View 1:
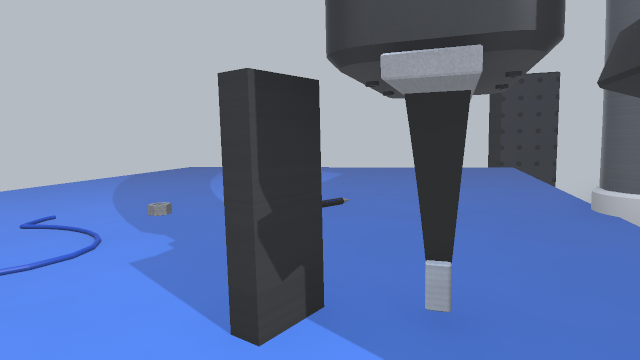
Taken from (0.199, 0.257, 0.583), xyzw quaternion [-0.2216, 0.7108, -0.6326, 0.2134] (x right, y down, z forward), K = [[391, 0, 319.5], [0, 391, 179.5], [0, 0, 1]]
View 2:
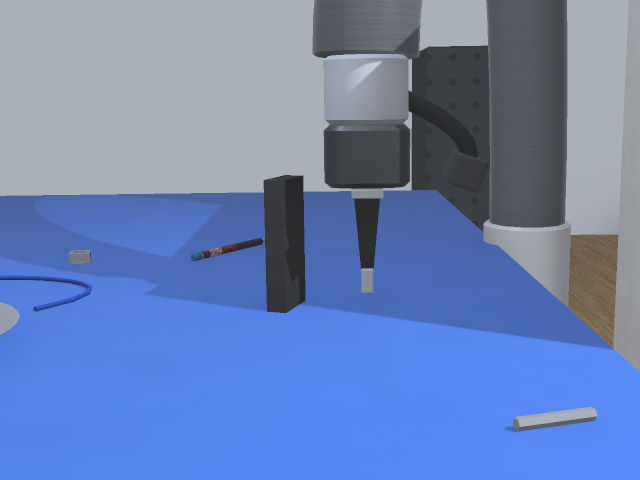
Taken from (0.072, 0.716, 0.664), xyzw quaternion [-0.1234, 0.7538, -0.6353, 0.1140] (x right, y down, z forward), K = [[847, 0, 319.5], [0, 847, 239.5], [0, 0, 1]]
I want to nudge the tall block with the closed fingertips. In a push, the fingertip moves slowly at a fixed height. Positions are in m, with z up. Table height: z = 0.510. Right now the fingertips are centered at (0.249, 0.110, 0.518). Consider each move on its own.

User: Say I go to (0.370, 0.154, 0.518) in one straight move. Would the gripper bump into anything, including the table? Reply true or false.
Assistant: true

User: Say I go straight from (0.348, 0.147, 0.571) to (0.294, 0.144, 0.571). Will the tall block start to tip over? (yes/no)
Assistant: yes
